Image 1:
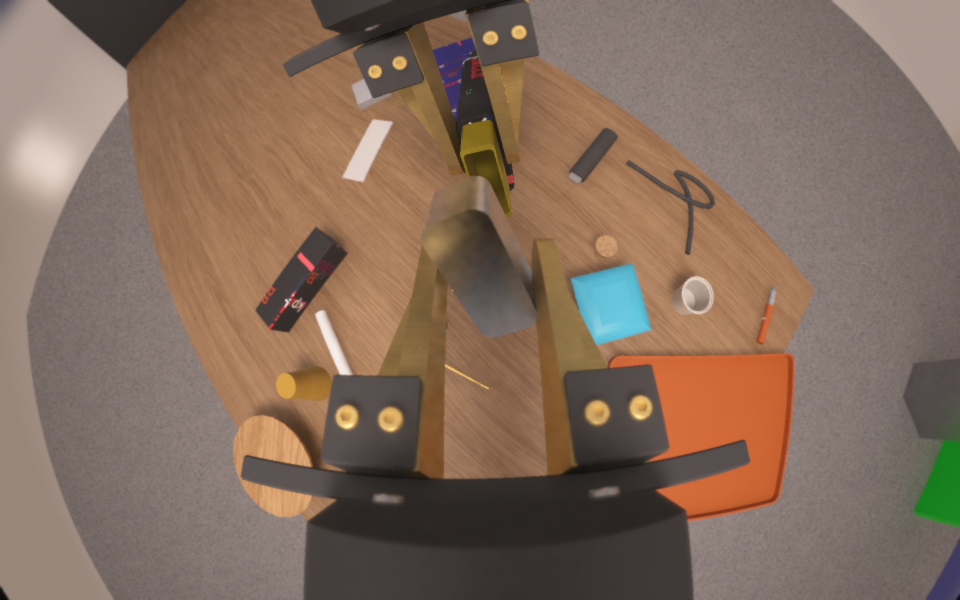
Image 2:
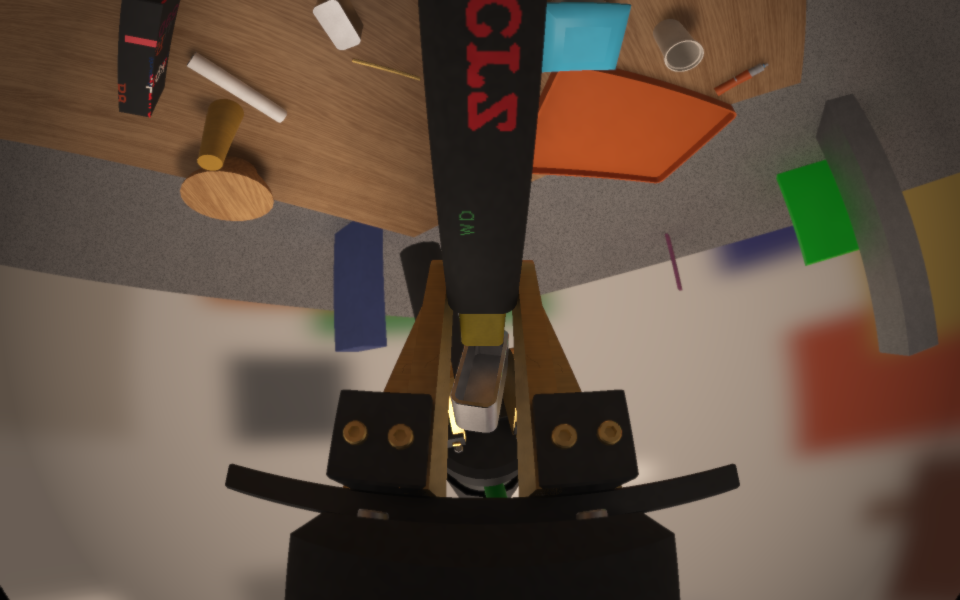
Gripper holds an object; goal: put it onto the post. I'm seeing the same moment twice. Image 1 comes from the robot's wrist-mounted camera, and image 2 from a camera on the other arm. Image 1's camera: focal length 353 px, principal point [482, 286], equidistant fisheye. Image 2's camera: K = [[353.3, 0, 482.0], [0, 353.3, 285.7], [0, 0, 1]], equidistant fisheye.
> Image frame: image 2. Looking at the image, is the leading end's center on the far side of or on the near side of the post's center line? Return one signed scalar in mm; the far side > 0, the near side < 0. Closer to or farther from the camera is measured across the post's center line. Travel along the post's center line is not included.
-5.8
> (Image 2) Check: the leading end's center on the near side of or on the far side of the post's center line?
Near side
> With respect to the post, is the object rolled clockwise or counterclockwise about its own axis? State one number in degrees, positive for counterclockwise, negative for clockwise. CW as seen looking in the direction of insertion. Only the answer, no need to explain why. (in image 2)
10.2
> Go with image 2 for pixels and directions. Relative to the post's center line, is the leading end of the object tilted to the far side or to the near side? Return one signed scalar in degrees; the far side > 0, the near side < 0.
12.4
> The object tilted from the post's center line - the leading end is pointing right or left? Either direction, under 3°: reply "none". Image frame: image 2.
none
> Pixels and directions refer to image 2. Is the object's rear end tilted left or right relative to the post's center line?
Right
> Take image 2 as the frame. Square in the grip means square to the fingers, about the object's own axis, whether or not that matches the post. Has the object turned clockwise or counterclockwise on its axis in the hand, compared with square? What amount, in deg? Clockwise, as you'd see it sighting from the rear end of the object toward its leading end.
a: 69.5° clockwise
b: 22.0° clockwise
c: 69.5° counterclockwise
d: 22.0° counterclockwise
d
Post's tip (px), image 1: [488, 185]
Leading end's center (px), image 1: [485, 240]
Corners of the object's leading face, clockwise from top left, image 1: [425, 195], [483, 170], [535, 279], [485, 295]
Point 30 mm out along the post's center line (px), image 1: [490, 245]
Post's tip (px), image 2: [482, 297]
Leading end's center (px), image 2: [481, 362]
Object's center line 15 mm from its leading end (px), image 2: [482, 385]
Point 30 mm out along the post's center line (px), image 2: [482, 345]
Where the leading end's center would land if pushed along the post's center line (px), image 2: [481, 313]
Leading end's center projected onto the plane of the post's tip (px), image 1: [483, 173]
